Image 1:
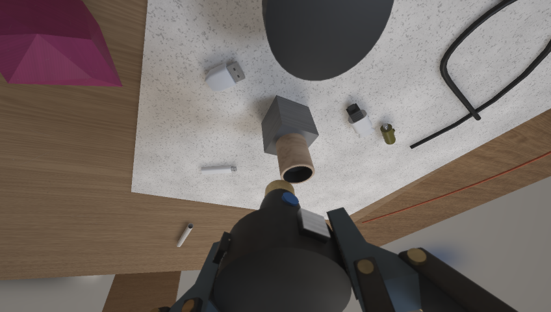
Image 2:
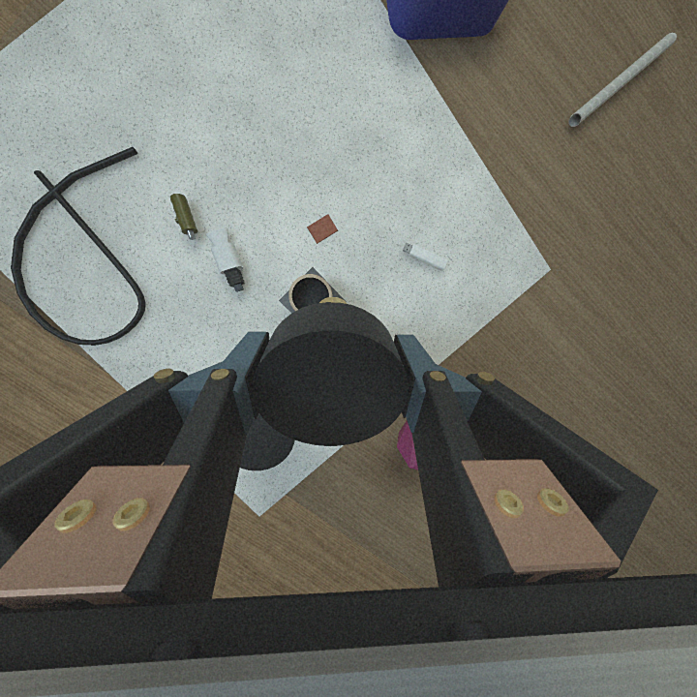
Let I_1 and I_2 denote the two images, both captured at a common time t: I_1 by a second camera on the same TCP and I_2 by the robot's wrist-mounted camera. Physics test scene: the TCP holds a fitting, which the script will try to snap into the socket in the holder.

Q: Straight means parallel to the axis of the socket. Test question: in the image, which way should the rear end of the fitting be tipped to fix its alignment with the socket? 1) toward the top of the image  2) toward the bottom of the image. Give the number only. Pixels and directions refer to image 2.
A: 1
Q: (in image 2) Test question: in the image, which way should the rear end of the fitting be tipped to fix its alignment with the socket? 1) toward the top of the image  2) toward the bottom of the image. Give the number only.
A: 1
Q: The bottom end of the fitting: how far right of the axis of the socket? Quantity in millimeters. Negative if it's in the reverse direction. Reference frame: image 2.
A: 13
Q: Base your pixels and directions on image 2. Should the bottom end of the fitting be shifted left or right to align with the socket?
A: left
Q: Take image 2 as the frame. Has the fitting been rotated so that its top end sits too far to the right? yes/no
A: no
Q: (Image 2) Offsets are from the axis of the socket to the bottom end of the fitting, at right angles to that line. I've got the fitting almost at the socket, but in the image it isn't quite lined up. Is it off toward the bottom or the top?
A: bottom
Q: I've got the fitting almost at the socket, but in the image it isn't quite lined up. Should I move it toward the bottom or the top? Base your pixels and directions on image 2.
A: top
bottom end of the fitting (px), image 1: (279, 191)
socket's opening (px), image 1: (297, 175)
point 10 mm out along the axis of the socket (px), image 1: (300, 186)
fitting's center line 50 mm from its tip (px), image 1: (281, 254)
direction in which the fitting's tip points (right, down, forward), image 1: [0.01, -0.41, 0.91]
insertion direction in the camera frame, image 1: [-0.11, -0.76, 0.64]
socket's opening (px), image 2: (310, 296)
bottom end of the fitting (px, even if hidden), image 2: (333, 313)
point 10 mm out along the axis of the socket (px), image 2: (309, 294)
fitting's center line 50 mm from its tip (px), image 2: (332, 366)
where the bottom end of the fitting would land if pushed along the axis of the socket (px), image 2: (332, 314)
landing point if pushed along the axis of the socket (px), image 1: (276, 172)
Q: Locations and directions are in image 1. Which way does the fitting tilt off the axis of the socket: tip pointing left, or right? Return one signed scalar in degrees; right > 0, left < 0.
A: 2
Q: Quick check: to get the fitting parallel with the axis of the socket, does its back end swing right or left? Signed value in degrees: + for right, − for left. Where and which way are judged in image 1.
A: 2
